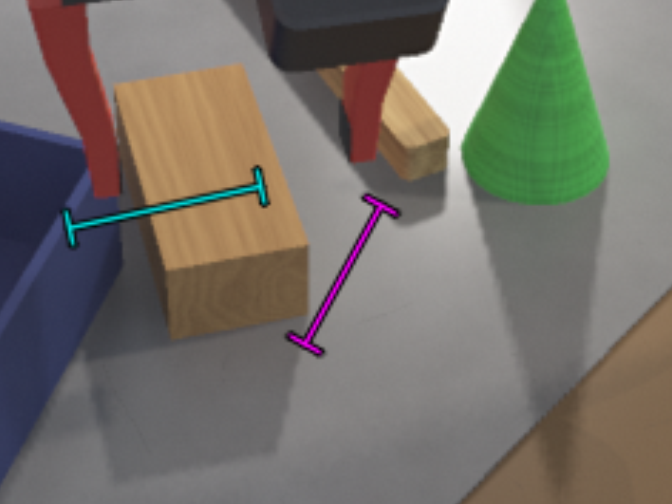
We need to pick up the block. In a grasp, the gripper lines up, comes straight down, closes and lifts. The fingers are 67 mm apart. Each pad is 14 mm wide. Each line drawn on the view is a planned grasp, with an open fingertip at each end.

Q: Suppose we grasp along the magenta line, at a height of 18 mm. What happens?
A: The fingers miss it, and close on air.
